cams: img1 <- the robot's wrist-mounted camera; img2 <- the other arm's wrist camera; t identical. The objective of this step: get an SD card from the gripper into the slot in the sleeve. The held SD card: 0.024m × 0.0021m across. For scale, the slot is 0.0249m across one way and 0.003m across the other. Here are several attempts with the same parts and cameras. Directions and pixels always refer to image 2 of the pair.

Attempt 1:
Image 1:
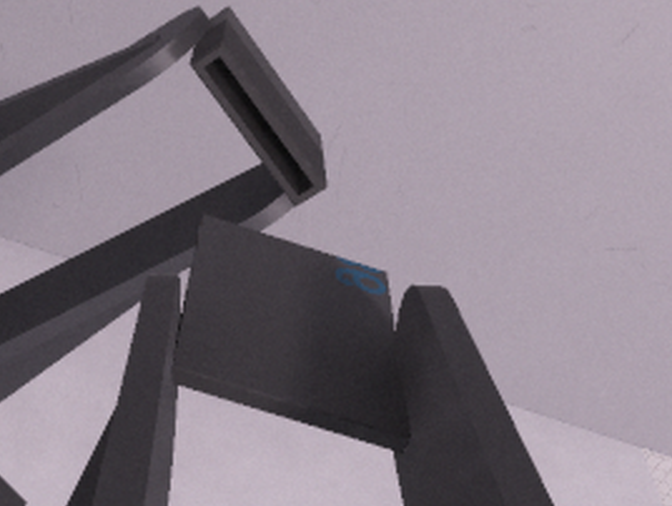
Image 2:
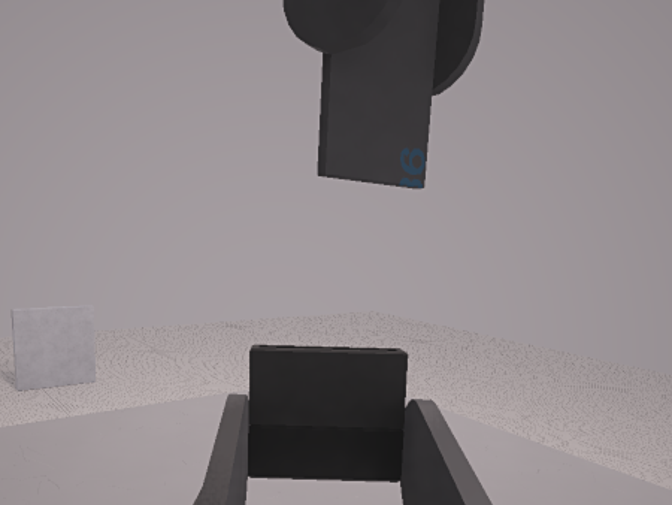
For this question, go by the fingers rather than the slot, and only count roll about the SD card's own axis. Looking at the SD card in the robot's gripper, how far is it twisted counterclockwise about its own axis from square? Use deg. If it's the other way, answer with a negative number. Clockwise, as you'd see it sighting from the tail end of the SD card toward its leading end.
-15.4

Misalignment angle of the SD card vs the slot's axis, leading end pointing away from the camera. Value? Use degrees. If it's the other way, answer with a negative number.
+2.5

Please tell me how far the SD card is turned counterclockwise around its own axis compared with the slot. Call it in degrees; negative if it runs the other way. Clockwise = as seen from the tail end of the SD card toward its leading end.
+36.8
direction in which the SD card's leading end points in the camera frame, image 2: [-0.04, 0.98, 0.19]
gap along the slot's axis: 29 mm

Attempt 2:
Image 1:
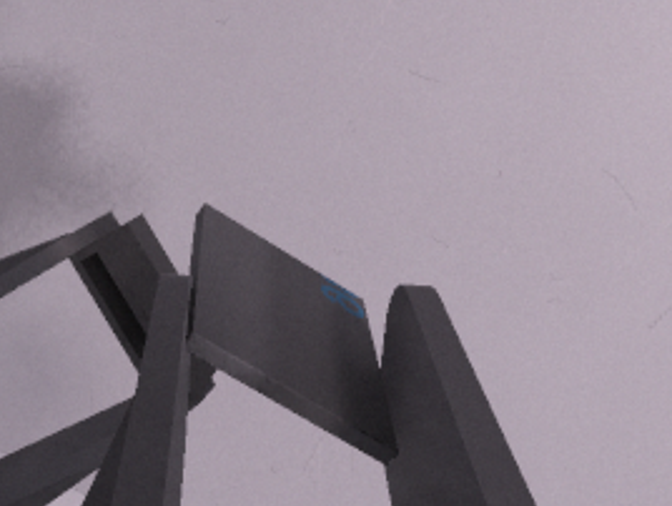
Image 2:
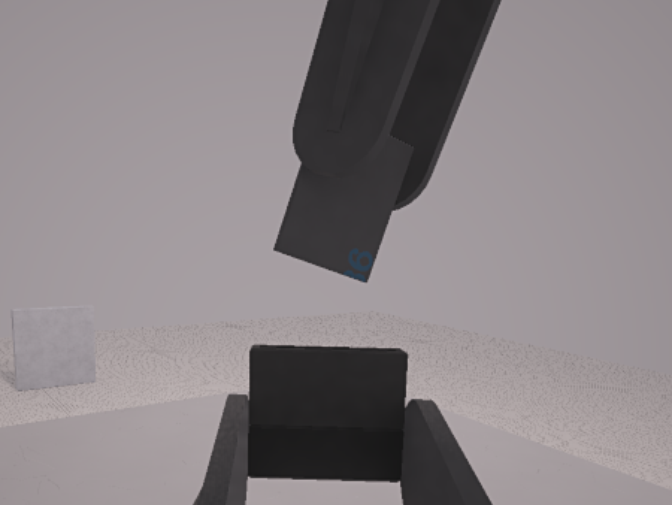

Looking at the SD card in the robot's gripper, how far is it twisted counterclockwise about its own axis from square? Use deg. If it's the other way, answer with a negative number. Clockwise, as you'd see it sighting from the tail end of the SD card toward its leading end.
-31.1

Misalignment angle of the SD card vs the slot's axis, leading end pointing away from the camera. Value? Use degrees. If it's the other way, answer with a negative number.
-1.8

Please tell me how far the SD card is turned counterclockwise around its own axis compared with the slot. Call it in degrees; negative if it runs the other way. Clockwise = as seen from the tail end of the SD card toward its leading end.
+23.8
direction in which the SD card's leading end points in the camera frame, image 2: [-0.31, 0.94, 0.13]
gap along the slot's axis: 15 mm
